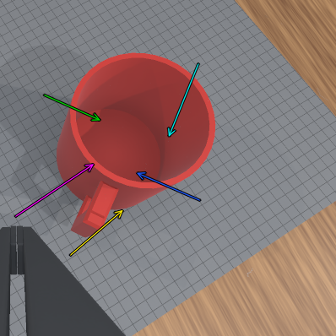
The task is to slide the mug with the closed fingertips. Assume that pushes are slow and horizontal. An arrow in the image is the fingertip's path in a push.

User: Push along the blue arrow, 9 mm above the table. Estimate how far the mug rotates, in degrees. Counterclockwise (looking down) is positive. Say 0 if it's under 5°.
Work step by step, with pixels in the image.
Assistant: The push goes from [199, 200] to [137, 173].
In the image, it goes mostly left.
The center of mass is at [117, 149]. Projected to the push's height, it's at [109, 160].
The push's line passes through the center of mass.
Pushing left, through the center of mass, slides it with almost no turn.
Answer: 0
